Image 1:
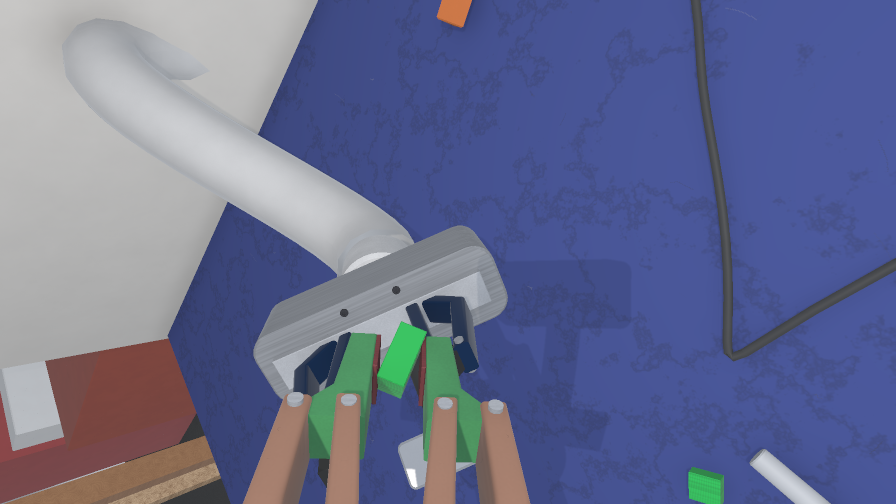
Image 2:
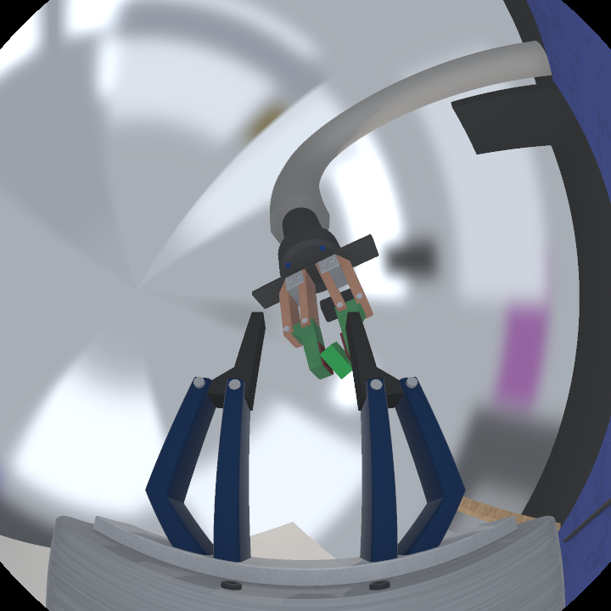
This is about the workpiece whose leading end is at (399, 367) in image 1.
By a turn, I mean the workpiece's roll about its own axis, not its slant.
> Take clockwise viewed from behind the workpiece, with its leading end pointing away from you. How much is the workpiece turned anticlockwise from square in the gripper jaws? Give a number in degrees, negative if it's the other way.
-20

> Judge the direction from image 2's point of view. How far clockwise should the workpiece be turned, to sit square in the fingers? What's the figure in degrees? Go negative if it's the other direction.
20

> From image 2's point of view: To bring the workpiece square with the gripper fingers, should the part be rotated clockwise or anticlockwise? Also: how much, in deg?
clockwise, 20°

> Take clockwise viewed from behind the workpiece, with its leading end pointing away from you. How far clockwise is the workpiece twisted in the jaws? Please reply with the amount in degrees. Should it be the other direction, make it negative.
20
